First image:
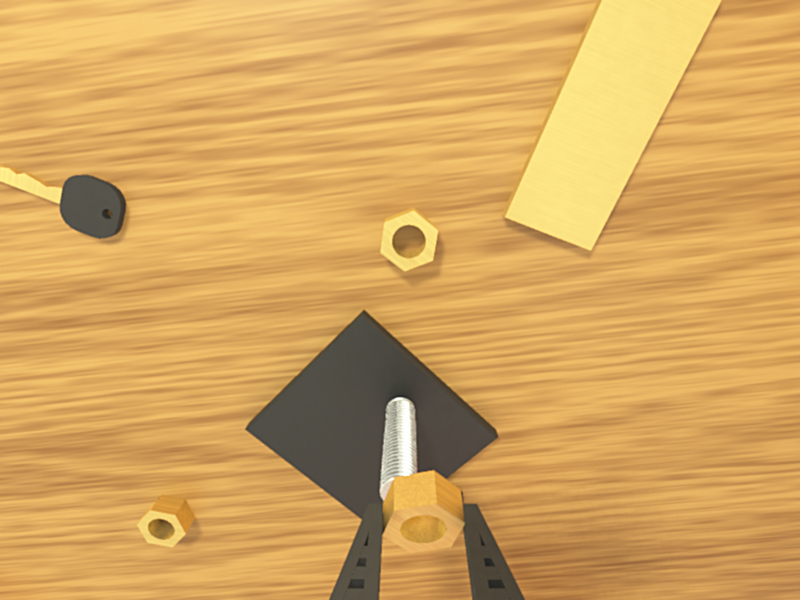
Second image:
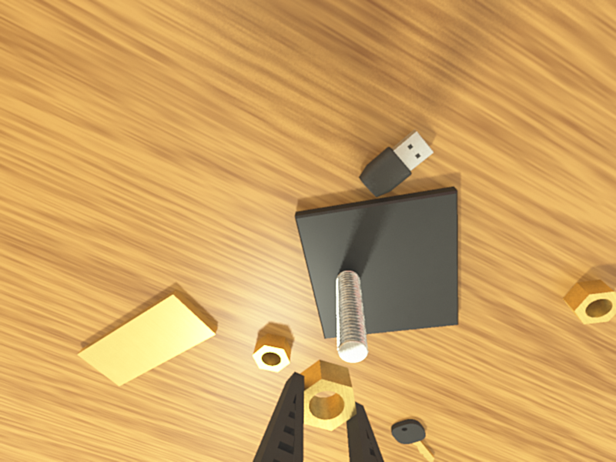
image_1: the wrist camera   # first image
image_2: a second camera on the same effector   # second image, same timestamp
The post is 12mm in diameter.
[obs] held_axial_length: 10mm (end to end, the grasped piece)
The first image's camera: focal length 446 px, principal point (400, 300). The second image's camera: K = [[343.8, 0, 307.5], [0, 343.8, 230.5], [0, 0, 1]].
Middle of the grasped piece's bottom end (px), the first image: (421, 495)
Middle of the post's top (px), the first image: (398, 493)
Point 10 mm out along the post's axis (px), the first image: (398, 518)
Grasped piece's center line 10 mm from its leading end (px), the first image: (423, 528)
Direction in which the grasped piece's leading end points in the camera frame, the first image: [-0.01, -0.51, 0.86]
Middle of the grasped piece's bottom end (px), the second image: (324, 383)
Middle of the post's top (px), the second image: (352, 352)
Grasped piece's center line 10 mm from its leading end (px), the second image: (326, 405)
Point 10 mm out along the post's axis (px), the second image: (354, 373)
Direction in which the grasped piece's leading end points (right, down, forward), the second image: [-0.04, -0.30, 0.95]
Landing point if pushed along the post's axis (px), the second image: (324, 358)
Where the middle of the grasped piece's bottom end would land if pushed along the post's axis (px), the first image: (420, 467)
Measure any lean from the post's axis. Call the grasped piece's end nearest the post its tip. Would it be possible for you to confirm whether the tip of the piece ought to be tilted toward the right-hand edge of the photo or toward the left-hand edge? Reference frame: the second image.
It ought to be tilted toward the right-hand edge.
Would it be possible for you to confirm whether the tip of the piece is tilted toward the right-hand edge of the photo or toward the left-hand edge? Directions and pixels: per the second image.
It is tilted toward the left-hand edge.
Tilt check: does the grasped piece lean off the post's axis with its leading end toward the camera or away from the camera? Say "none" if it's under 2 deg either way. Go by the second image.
Away
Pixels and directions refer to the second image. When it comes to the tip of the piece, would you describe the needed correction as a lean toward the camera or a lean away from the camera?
Toward
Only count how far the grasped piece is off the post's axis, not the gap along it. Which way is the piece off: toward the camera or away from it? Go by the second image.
Away from the camera, 3.7 mm.
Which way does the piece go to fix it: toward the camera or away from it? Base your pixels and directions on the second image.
Toward the camera, 3.7 mm.
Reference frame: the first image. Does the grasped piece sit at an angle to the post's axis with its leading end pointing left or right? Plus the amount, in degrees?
Left, 1.1 deg
